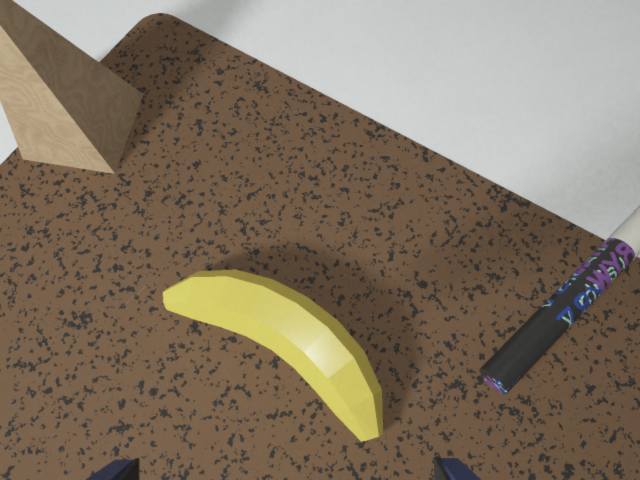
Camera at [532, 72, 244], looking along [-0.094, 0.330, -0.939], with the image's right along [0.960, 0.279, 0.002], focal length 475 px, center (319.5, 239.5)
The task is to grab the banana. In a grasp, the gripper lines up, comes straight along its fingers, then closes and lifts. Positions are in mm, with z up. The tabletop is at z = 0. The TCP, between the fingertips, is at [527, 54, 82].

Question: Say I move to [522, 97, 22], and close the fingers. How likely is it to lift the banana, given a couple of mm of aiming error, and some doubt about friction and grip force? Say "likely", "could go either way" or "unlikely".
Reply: unlikely

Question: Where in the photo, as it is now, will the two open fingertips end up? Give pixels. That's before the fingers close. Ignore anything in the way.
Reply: [214, 351] and [413, 350]

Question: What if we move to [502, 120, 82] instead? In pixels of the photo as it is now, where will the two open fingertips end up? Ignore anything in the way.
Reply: [151, 253] and [403, 252]

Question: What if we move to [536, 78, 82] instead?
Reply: [196, 399] and [476, 398]

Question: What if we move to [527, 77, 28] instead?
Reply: [205, 399] and [416, 398]

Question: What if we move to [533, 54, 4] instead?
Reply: [212, 454] and [408, 453]

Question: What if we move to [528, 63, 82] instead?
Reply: [154, 440] and [442, 439]
